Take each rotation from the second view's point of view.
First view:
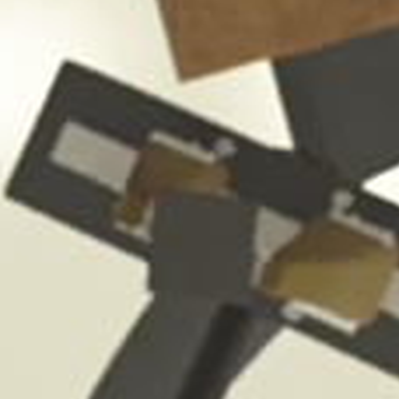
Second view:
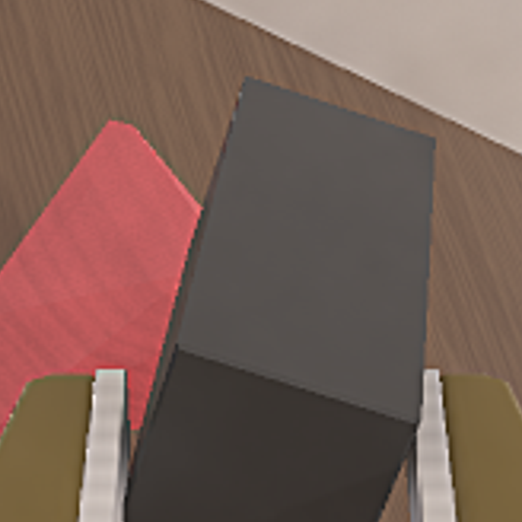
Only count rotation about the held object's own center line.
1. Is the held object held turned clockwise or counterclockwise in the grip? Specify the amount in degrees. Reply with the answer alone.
17.4° clockwise
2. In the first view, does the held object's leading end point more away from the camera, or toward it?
toward
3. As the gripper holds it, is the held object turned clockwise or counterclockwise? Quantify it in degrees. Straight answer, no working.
17.4° clockwise
